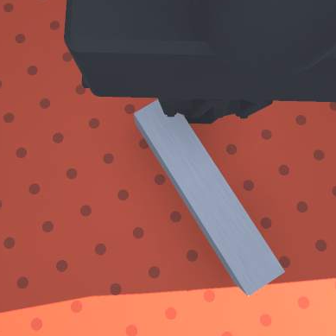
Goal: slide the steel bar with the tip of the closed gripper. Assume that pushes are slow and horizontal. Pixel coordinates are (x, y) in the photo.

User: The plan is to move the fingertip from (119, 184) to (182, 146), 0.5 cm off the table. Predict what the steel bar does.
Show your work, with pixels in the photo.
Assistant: In the photo, it goes mostly right.
The center of mass is at (202, 189).
The push's line passes above the center of mass.
Pushing right, above the center of mass, turns it clockwise.
Answer: It slides, and turns clockwise by about 25° (seen from above).
